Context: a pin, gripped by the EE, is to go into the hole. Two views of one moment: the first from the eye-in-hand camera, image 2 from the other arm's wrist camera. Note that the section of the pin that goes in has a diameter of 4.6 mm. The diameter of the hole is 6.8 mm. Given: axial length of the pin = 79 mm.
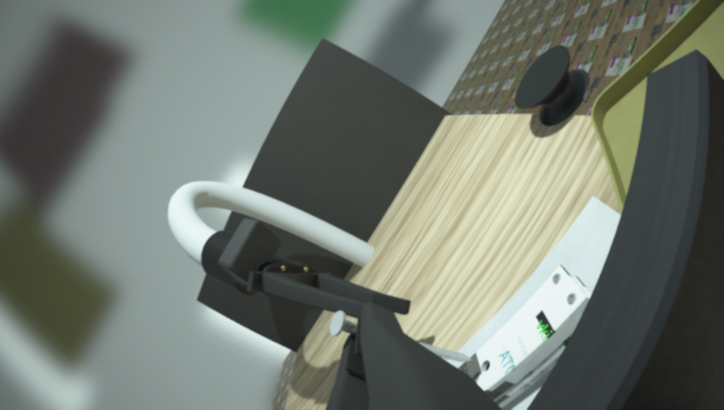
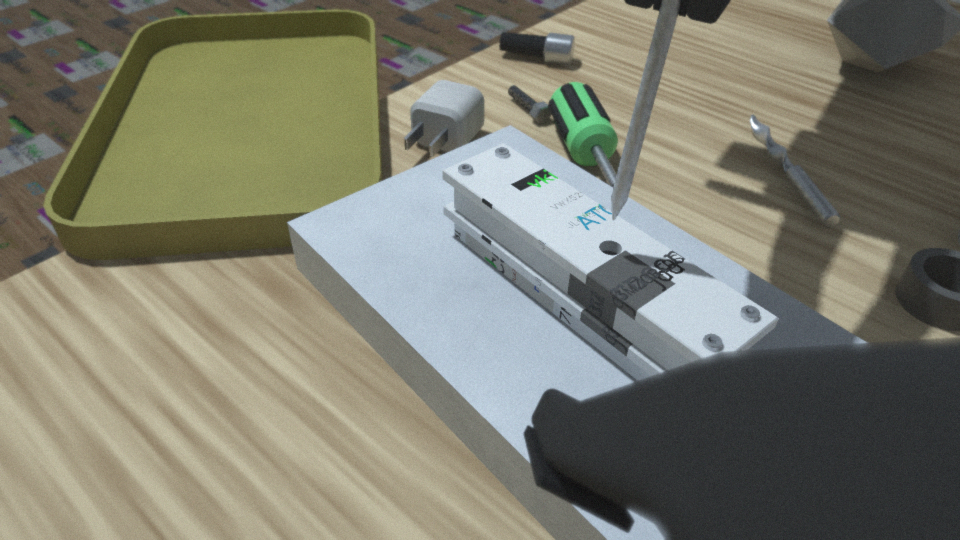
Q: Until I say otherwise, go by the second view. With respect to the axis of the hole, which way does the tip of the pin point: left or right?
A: left

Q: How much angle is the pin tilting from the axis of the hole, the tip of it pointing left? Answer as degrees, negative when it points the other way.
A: 5

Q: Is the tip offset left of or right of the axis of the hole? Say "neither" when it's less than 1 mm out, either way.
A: neither

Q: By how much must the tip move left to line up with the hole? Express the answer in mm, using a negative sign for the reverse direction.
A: -1

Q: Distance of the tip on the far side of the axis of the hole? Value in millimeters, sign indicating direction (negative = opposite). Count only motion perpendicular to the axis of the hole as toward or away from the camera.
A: -1

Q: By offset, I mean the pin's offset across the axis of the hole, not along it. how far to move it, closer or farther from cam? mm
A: farther, 1 mm

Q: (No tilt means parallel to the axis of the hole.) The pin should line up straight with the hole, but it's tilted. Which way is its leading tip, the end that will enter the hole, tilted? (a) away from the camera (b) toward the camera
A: b

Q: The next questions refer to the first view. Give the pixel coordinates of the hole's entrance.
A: (485, 366)

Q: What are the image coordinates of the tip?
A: (470, 359)

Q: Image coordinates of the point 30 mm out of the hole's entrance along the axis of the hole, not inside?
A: (442, 350)

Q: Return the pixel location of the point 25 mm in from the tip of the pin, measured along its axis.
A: (437, 351)

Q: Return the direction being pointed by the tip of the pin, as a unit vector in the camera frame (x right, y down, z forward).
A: [0.83, 0.43, 0.36]

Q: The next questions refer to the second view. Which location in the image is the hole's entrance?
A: (610, 247)

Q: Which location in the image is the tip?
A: (613, 220)

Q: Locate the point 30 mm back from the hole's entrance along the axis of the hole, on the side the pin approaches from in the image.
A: (625, 161)

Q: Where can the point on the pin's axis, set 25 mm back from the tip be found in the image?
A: (635, 137)

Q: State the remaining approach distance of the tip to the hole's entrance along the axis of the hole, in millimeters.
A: 11 mm

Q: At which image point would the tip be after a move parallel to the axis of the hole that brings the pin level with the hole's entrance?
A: (608, 249)

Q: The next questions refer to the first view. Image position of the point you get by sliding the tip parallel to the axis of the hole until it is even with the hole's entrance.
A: (485, 364)

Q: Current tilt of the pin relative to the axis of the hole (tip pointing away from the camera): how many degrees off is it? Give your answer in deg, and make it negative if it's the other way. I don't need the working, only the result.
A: 11

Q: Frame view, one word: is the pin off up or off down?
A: up

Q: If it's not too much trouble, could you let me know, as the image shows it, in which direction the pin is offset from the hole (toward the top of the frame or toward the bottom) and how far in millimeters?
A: Toward the top of the frame, 1 mm
